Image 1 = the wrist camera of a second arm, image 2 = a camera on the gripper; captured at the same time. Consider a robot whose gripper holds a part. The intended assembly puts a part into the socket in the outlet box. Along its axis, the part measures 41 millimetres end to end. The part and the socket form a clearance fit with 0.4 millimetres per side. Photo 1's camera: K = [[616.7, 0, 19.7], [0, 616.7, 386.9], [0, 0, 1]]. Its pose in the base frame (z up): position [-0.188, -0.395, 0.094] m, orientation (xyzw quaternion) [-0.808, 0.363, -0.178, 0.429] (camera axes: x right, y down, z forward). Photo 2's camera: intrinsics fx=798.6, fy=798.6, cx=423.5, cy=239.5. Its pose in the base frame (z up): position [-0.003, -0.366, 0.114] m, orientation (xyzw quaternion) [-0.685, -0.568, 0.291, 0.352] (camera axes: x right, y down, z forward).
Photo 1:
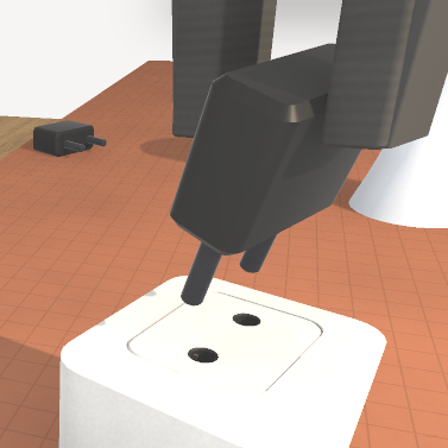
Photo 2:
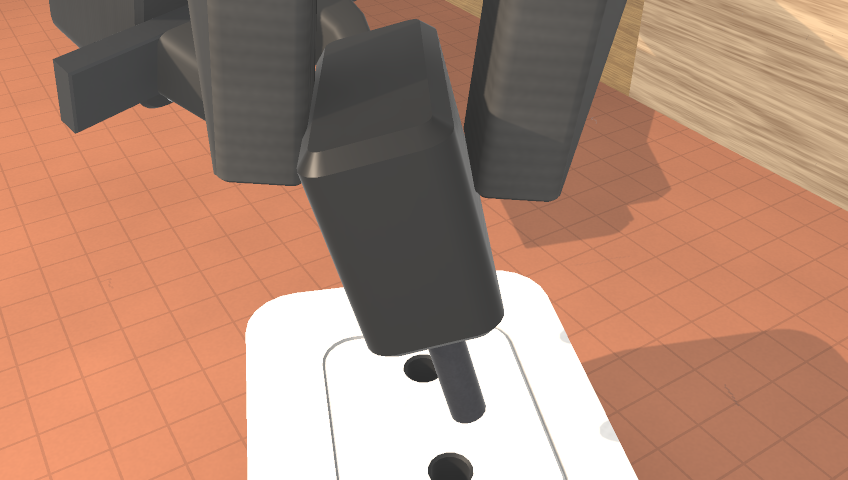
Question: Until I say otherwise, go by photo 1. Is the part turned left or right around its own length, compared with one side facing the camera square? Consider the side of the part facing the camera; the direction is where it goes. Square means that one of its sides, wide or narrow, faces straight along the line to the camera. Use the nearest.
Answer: left

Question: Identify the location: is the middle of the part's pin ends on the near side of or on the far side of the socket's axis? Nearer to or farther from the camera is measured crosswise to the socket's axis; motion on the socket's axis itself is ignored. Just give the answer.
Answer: far side

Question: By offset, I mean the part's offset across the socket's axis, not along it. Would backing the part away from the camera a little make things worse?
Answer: Yes

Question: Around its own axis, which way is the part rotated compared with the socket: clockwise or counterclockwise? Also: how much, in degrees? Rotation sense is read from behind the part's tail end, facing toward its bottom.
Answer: clockwise, 7.8°

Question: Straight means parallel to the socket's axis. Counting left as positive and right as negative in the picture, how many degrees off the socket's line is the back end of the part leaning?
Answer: -11.3°

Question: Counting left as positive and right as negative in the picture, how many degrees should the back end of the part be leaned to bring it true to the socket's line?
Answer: 11.3°

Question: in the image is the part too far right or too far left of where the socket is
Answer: too far left

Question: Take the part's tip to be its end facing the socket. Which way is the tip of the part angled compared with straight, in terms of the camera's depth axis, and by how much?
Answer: Away from the camera, 10.4°

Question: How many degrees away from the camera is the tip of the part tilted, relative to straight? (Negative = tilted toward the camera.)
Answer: 10.4°
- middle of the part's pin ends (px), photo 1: (221, 283)
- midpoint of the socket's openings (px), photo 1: (225, 336)
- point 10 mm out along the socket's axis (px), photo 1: (234, 292)
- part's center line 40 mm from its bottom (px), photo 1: (311, 77)
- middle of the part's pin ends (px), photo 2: (462, 360)
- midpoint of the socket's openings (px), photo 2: (436, 415)
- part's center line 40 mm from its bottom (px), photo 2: (373, 83)
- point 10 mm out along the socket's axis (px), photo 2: (436, 364)
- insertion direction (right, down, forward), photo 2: [0.00, 0.81, 0.58]
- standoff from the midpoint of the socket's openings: 10.7 mm
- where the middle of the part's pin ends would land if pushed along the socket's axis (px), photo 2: (460, 416)
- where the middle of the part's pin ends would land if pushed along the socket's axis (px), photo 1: (212, 330)
